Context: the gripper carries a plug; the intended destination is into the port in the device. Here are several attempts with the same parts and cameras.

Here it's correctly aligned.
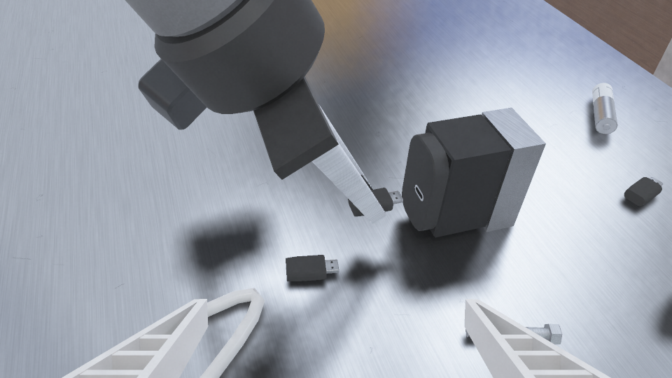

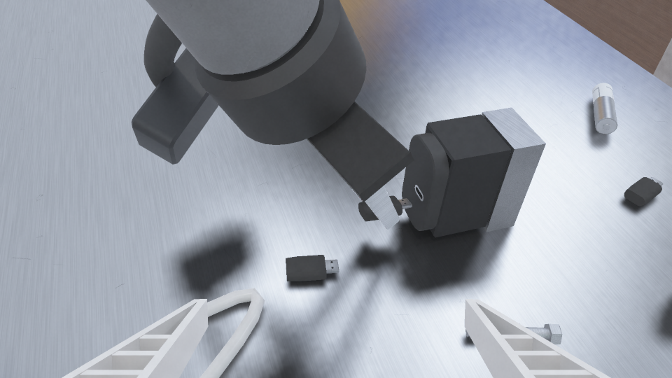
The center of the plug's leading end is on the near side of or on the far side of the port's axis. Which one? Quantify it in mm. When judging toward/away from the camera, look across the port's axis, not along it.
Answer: far side, 7.6 mm
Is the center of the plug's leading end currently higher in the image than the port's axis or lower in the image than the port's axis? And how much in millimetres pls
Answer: lower, 4.3 mm
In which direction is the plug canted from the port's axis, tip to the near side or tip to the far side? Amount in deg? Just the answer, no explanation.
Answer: 0 degrees
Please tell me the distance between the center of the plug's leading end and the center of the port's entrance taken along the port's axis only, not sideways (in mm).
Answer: 3.6 mm

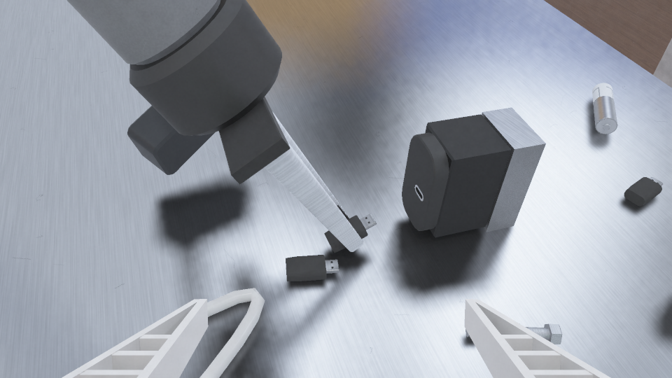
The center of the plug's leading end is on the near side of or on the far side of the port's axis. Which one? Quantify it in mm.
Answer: far side, 9.8 mm
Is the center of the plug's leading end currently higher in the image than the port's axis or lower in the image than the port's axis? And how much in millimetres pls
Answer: lower, 9.0 mm
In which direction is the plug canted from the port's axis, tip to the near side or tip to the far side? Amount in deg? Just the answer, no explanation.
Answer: near side, 13 degrees
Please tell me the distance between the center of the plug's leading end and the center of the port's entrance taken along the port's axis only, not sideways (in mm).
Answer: 25.2 mm

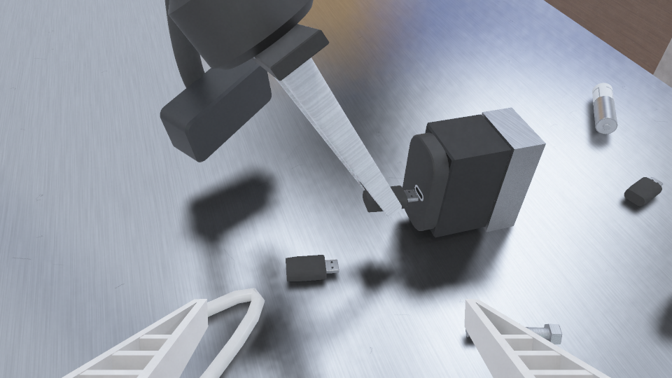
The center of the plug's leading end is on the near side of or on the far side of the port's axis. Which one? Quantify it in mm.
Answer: near side, 4.7 mm
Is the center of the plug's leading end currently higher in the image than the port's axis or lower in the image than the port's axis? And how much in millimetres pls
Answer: lower, 0.9 mm
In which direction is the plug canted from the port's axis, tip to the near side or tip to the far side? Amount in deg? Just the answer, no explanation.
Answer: near side, 2 degrees
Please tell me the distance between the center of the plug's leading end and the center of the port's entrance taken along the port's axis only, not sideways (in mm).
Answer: 4.0 mm

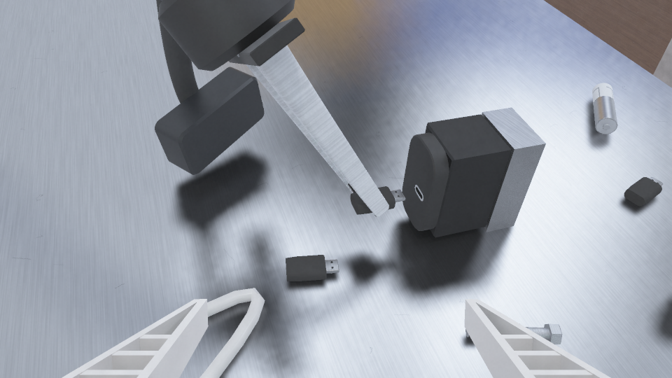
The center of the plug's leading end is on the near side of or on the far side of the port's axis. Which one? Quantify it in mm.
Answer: far side, 1.6 mm
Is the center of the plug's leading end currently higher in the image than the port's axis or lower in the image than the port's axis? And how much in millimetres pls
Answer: higher, 0.7 mm
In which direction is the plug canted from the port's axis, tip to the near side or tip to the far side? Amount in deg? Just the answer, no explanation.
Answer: 0 degrees
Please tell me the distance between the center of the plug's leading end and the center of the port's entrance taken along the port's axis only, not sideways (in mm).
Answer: 8.9 mm

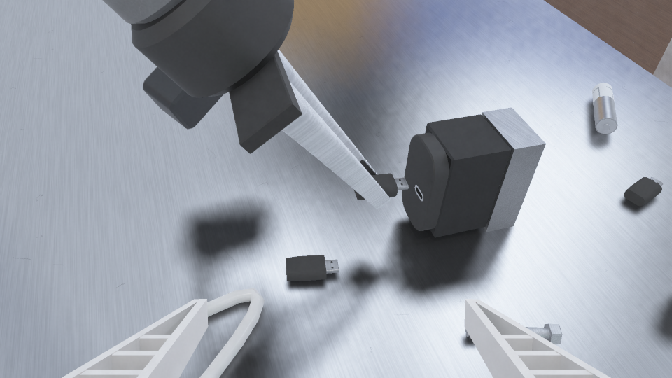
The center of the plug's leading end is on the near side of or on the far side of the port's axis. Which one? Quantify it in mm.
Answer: near side, 5.9 mm
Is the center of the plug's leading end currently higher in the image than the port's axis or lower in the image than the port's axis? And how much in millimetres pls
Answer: higher, 6.3 mm
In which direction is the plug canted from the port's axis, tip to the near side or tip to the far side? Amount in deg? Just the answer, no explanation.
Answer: near side, 4 degrees
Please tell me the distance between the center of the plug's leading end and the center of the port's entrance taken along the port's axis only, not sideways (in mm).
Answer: 8.4 mm
